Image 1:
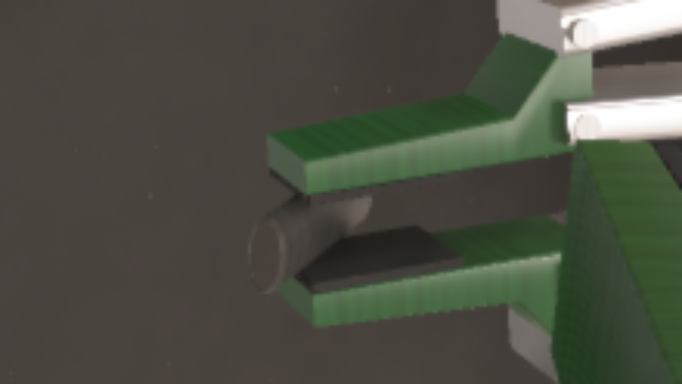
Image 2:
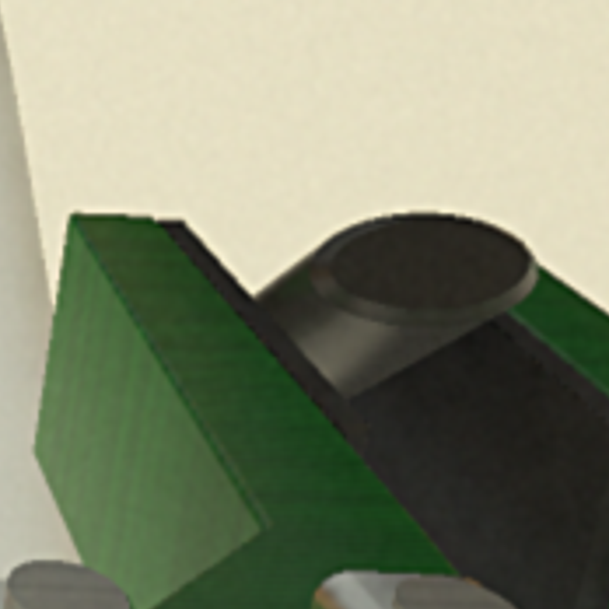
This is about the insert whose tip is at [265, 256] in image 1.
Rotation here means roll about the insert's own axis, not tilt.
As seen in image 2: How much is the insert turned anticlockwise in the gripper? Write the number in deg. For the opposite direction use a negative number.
7.5

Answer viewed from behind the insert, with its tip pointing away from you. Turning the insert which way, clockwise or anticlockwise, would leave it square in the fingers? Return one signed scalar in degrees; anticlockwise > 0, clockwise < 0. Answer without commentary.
-7.5

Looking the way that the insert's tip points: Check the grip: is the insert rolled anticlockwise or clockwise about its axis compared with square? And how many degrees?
7.5 degrees anticlockwise
